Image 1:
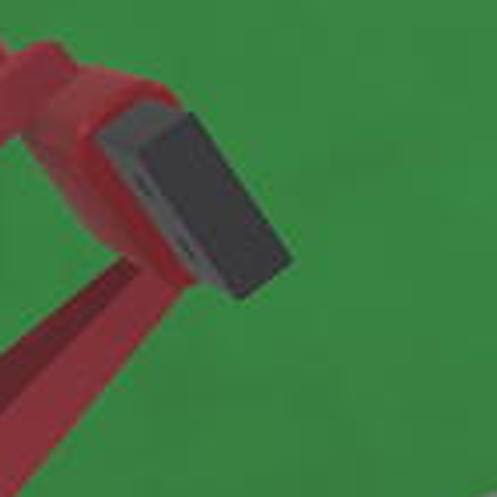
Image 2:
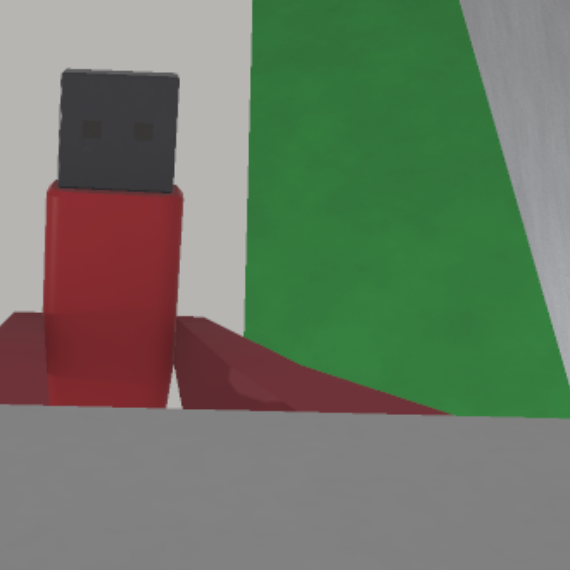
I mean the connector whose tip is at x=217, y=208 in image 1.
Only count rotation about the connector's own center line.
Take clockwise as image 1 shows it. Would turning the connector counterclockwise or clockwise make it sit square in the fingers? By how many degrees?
Counterclockwise, 5 degrees
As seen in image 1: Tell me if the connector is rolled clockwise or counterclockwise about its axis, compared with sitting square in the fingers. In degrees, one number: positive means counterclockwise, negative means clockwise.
-5
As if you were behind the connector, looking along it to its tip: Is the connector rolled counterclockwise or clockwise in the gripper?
Counterclockwise
